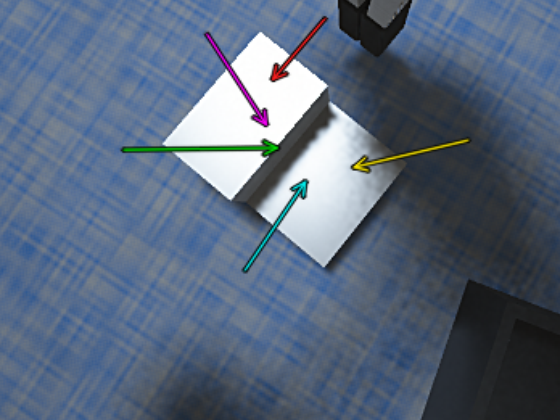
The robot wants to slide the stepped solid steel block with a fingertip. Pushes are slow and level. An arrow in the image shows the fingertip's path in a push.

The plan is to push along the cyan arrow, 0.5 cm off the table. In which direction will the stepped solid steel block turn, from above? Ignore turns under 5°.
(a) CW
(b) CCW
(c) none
b

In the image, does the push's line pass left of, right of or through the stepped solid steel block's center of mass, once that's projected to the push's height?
Right of it

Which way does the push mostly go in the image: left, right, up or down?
up

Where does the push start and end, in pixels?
From (245, 270) to (305, 182)
